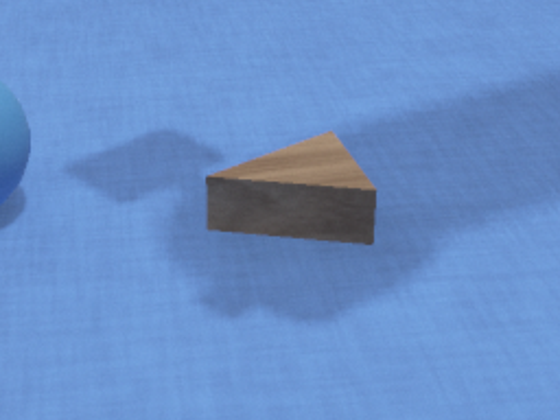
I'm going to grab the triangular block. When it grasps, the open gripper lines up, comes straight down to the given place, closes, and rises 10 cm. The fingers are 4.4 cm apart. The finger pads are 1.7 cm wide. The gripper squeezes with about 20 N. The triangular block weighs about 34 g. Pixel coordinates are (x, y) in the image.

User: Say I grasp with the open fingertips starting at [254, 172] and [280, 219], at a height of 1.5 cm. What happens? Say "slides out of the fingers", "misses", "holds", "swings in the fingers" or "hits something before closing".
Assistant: holds
